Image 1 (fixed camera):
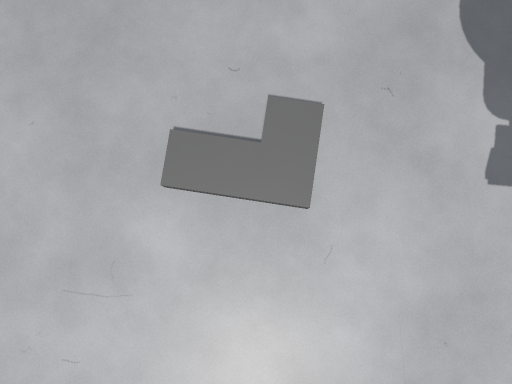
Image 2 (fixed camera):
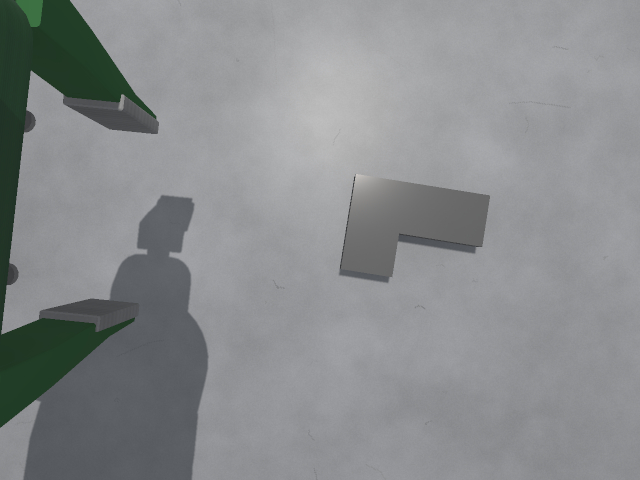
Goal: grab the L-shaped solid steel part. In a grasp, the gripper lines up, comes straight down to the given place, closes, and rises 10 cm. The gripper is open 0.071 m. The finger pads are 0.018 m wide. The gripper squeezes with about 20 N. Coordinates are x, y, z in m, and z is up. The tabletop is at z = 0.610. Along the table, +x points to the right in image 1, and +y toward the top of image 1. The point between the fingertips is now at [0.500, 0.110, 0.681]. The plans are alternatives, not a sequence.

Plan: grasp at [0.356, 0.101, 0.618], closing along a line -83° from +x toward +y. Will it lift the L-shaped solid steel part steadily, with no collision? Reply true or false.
true

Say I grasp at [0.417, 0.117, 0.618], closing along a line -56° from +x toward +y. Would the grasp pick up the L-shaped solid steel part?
No

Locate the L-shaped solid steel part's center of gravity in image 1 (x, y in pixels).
[252, 158]

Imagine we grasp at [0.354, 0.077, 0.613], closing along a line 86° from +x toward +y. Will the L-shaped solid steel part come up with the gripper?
No.

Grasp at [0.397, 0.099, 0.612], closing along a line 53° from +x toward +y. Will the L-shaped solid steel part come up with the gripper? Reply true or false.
false

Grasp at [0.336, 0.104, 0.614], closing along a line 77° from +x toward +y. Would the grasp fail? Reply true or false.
false

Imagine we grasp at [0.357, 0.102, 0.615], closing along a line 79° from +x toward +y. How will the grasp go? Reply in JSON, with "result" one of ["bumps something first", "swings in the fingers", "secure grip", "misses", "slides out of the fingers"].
{"result": "secure grip"}

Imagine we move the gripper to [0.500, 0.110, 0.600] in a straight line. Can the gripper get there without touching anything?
No.

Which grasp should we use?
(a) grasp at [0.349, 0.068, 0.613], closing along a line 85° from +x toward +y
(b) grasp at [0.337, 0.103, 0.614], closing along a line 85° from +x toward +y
(b)

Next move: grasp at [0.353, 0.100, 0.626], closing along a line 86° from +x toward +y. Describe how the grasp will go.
The fingers miss it, and close on air.
